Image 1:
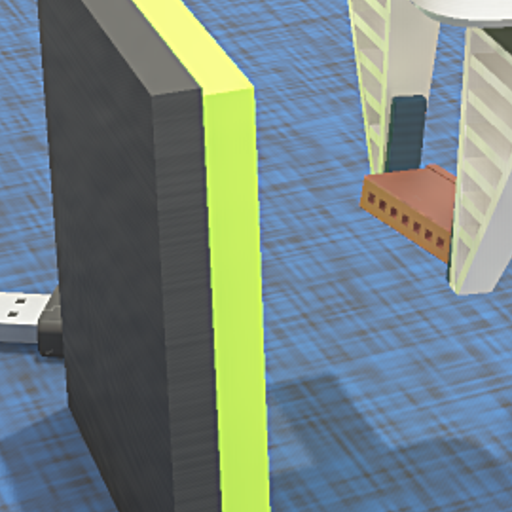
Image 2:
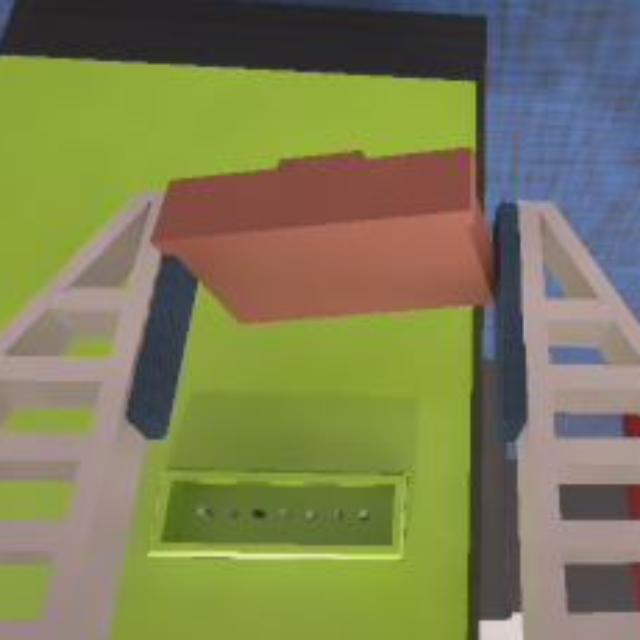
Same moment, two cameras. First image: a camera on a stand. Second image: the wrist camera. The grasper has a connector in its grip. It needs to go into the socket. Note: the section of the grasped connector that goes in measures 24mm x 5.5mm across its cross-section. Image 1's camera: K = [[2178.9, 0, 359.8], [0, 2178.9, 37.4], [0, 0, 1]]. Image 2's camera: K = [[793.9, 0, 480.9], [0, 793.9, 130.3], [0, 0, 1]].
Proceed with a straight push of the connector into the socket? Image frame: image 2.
Not yet. Tilt the connector's back end 15 degrees to the right and 11 degrees toward the bottom of the picture, pivoting on its leading end. Move the connector 9 mm to the left and 18 mm toward the bottom of the picture. Then push it straight in.
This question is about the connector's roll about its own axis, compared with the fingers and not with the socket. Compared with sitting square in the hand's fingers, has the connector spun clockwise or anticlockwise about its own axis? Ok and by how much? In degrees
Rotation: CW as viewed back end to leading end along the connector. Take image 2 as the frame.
2 degrees clockwise
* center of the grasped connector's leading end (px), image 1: (405, 220)
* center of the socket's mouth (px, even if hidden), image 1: (223, 122)
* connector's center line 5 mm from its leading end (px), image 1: (429, 216)
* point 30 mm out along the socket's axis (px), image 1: (404, 92)
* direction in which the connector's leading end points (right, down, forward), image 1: [-0.79, 0.05, -0.60]
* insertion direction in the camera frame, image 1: [-0.94, 0.14, -0.32]
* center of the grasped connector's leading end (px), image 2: (368, 288)
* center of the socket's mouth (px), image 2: (281, 512)
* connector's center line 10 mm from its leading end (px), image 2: (333, 231)
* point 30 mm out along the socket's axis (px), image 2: (229, 491)
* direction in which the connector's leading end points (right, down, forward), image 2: [0.18, 0.63, 0.76]
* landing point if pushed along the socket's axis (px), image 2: (376, 353)
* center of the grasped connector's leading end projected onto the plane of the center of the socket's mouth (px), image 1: (245, 249)
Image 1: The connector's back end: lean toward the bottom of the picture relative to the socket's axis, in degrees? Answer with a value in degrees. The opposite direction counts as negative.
3
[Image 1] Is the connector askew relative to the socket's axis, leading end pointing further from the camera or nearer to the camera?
nearer
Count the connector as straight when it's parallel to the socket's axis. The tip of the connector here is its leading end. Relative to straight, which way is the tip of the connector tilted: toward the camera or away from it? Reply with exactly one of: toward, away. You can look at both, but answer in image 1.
toward
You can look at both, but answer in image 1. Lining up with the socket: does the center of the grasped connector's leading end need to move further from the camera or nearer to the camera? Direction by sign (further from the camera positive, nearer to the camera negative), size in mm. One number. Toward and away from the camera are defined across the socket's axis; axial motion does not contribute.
0
